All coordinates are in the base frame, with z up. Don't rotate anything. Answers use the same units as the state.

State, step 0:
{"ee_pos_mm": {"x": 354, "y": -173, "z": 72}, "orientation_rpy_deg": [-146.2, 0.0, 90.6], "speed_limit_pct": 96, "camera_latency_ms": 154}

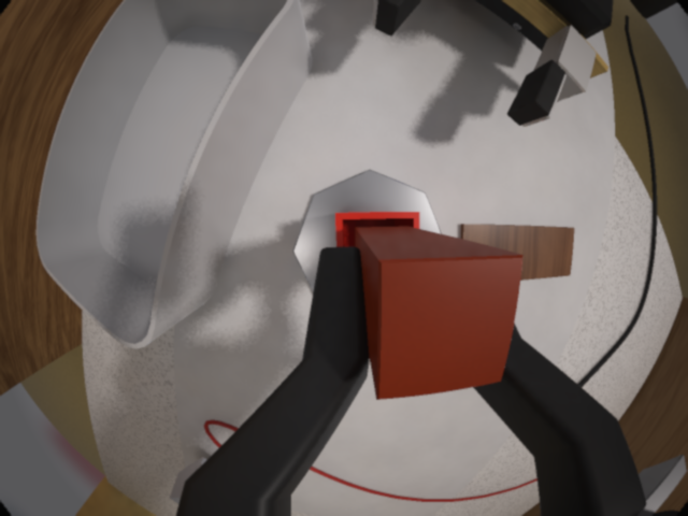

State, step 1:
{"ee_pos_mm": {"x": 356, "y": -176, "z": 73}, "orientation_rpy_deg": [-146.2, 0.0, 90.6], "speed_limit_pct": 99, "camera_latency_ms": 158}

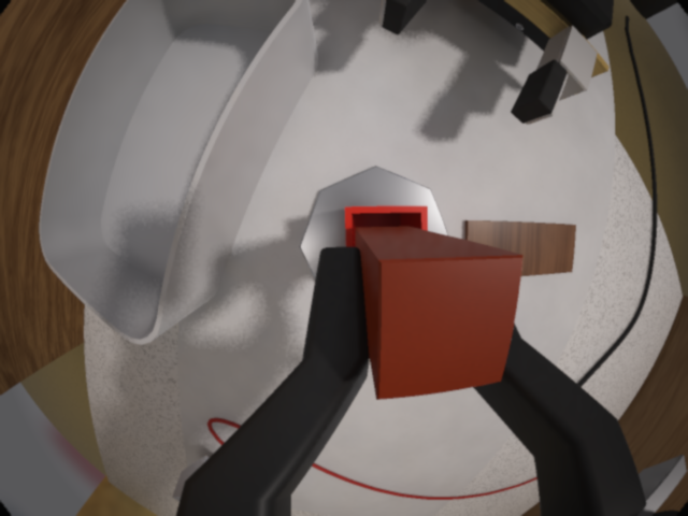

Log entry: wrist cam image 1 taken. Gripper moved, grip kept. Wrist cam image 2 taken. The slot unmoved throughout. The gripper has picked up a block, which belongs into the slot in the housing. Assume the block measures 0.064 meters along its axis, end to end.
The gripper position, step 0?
{"x": 354, "y": -173, "z": 72}
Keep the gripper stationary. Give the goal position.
{"x": 356, "y": -176, "z": 73}
